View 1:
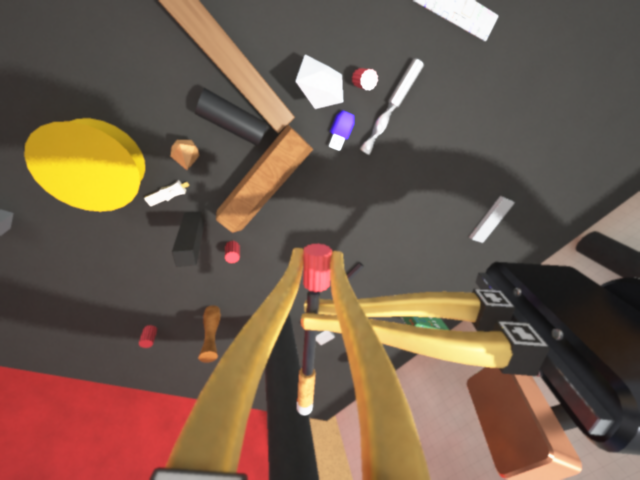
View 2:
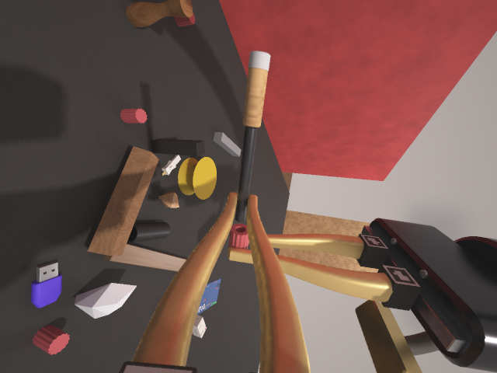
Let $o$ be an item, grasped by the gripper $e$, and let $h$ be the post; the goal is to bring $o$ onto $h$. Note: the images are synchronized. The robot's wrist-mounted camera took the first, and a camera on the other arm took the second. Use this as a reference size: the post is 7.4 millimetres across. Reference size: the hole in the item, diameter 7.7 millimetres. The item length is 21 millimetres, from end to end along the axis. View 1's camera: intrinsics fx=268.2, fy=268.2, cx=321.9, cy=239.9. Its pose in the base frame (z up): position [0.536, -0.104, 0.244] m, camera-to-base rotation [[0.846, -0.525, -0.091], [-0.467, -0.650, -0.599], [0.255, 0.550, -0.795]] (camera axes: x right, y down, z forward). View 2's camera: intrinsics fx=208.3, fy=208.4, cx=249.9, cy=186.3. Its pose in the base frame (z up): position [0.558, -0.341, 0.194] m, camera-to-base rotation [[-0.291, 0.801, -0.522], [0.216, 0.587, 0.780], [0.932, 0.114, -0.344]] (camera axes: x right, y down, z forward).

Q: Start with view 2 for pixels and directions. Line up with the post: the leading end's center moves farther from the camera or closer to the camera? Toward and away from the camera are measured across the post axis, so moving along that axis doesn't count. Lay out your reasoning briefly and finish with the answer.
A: View 2: leading end at [240, 229], post at [240, 220]
View 1: leading end at [316, 283], post at [313, 292]
Let g be the gap along the axis, d the offset away from view 2's camera, and s the offset to the right in view 2
s ≈ 1.1 mm
In view 2 it looks 6.2 mm out along the axis: 0.85 g - 0.52 d = 6.2
In view 1 it looks 1.1 mm across the axis (right is positive): -1.0 d - 0.06 s = 1.1
Solving: g = 6.6 mm, d = -1.2 mm
Final answer: farther
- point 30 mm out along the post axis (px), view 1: [317, 245]
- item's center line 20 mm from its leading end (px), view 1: [317, 251]
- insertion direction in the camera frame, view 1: [-0.08, 0.90, 0.43]
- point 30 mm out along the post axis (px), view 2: [236, 253]
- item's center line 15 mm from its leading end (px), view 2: [238, 245]
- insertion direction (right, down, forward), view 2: [0.12, -0.92, -0.37]
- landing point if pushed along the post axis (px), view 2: [241, 221]
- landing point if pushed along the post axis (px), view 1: [315, 293]
